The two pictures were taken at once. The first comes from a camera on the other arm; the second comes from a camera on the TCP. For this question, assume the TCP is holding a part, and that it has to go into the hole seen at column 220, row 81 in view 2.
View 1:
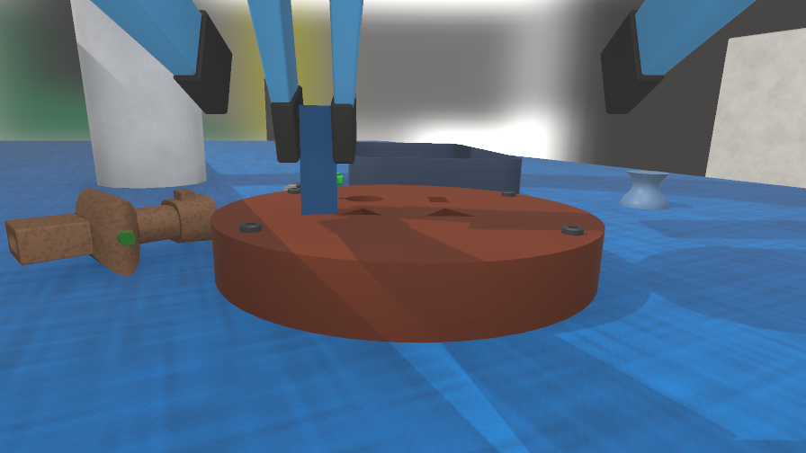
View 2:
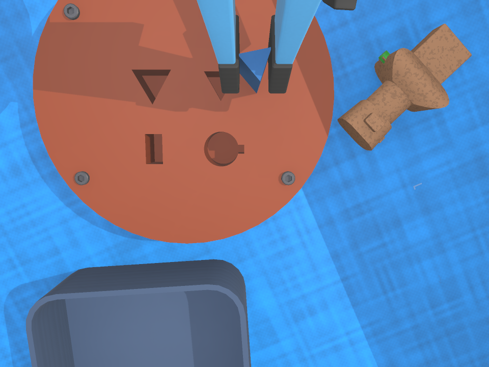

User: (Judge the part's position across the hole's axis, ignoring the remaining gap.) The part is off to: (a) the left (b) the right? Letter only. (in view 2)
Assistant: b
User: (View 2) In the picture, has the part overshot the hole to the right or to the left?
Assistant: It has overshot to the right.
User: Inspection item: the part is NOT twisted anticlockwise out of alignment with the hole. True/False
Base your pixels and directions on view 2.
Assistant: False
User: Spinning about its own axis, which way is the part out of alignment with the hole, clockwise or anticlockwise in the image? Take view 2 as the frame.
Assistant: It's out anticlockwise.
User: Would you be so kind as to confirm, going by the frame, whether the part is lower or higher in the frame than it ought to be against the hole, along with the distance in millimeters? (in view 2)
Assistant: Higher, 1.5 mm
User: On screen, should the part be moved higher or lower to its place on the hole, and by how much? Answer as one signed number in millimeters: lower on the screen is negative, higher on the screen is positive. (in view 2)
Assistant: -1.5 mm
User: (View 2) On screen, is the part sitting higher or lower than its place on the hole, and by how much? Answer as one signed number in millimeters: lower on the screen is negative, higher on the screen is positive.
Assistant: +1.5 mm
